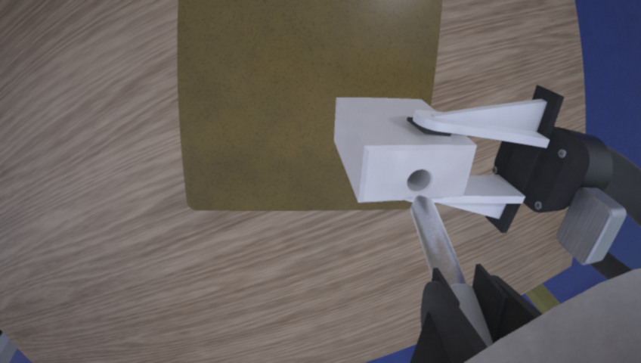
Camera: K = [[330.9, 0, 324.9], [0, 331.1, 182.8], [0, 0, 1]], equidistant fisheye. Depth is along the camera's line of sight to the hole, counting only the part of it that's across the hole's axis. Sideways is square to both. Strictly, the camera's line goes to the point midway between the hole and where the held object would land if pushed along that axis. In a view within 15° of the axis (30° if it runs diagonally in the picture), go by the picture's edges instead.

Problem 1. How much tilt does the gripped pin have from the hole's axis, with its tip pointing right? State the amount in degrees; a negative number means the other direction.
7
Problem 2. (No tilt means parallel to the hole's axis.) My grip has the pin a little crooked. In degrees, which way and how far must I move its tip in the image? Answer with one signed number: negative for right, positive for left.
7°
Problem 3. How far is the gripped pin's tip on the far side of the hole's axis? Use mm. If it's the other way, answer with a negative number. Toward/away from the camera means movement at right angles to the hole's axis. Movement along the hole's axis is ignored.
5.0
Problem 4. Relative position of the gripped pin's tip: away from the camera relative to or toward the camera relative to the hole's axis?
away
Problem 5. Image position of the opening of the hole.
[419, 181]
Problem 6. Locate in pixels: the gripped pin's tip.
[419, 198]
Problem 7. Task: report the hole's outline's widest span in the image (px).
25 px
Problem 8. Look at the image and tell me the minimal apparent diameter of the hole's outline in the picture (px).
20 px
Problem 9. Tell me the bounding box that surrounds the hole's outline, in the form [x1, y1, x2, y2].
[407, 170, 431, 192]
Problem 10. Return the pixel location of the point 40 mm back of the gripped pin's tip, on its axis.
[445, 269]
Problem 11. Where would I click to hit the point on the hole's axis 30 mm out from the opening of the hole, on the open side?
[450, 226]
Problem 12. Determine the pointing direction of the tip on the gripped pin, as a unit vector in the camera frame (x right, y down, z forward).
[0.00, -0.54, 0.84]
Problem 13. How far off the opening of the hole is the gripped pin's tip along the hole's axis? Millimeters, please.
3.2 mm
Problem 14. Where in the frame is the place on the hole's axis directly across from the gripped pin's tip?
[422, 185]
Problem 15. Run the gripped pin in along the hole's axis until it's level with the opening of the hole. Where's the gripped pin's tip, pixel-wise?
[416, 194]
